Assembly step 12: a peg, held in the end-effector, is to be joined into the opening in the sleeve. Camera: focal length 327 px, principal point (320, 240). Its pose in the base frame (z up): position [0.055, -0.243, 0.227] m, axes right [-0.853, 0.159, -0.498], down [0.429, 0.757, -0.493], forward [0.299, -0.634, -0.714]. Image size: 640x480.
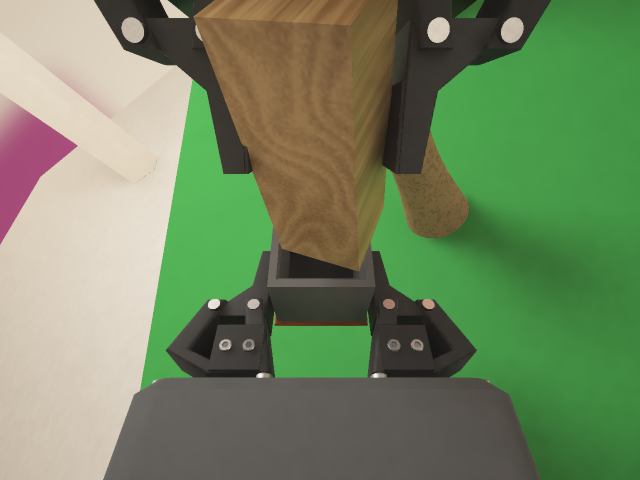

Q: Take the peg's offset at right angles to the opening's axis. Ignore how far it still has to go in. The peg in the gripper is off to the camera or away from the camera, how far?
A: To the camera, 3 mm.

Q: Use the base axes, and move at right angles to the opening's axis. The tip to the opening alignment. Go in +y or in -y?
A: -y

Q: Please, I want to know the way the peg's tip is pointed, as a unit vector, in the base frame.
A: [0.39, -0.07, -0.92]

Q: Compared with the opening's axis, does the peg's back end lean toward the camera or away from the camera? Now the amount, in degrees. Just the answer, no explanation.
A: away, 1°

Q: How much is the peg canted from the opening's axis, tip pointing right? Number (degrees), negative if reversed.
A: 7

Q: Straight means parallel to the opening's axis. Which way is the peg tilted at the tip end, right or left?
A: Right

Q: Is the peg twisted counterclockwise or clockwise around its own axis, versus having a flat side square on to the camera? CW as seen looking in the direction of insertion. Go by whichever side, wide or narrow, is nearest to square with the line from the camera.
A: clockwise

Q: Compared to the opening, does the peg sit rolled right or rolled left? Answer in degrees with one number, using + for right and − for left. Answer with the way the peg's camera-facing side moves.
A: -22

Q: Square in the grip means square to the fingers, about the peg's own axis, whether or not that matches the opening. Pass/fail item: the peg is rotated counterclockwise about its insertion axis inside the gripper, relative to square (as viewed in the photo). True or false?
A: False

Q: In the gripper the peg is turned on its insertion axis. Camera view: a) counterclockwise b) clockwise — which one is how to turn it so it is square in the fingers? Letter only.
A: a

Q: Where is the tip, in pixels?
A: (333, 227)

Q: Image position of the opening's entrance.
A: (321, 241)

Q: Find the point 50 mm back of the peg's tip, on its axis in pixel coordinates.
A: (316, 98)

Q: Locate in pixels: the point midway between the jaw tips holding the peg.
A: (321, 169)

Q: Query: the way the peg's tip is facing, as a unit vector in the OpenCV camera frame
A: [0.11, 0.57, 0.81]

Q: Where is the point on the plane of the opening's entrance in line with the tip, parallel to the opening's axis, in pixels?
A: (332, 249)
